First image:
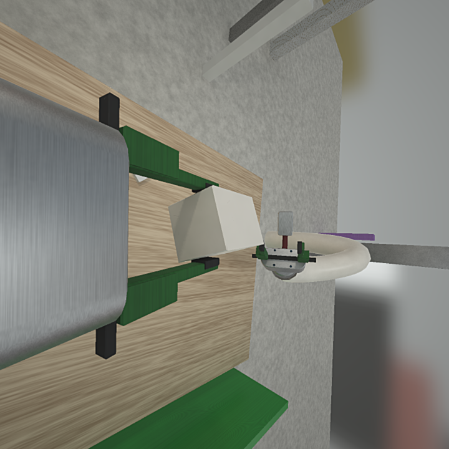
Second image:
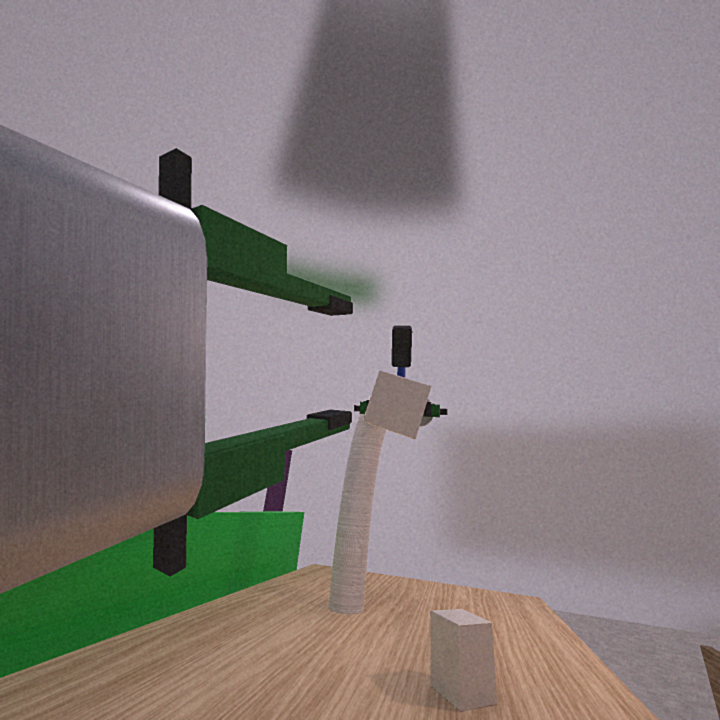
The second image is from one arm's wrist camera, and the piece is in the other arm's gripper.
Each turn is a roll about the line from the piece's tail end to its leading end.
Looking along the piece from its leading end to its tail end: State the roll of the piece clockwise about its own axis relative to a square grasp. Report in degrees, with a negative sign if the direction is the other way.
16
